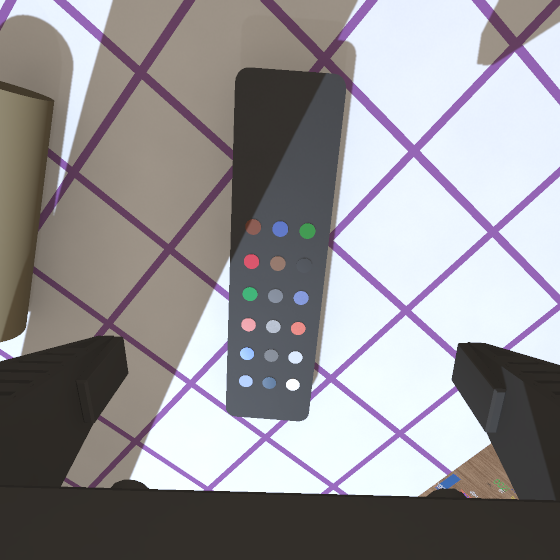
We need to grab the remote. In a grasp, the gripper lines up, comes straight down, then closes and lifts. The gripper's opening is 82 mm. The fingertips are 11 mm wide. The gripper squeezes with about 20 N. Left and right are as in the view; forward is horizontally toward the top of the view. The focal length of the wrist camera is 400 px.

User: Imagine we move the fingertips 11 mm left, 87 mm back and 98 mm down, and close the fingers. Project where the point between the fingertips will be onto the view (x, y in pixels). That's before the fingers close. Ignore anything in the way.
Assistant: (268, 401)

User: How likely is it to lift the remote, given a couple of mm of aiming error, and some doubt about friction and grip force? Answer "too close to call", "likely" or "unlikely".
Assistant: likely
